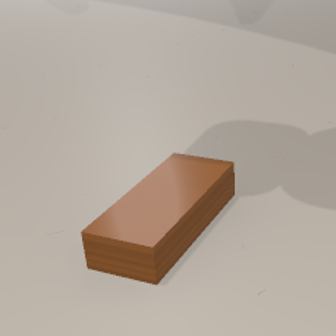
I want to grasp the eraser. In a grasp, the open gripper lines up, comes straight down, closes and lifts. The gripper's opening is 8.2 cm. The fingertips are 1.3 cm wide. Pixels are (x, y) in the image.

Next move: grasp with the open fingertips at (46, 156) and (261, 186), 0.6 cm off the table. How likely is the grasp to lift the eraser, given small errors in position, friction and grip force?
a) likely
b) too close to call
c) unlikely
a
